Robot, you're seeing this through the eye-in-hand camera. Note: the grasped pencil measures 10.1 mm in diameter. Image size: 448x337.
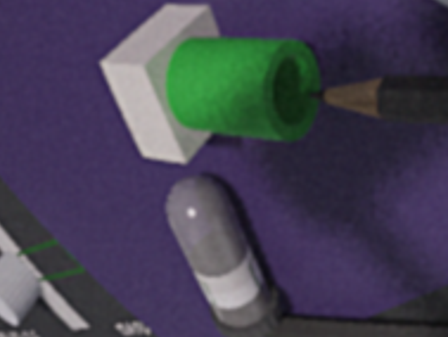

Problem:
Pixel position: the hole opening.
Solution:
(293, 90)
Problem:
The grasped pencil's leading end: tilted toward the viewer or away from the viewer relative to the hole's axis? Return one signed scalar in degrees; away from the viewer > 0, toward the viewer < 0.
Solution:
-2.1
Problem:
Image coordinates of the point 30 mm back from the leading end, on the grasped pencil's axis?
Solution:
(428, 99)
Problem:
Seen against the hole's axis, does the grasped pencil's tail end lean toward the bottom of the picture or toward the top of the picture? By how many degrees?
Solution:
up, 1.1 deg
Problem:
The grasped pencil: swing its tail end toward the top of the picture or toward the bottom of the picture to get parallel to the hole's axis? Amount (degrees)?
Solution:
down, 1.1 deg
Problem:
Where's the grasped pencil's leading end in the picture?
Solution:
(310, 95)
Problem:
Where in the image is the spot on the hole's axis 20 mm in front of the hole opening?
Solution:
(365, 95)
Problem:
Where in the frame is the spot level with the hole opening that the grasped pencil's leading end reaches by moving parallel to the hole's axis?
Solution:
(292, 94)
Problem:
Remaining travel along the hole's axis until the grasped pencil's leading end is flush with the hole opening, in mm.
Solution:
5 mm
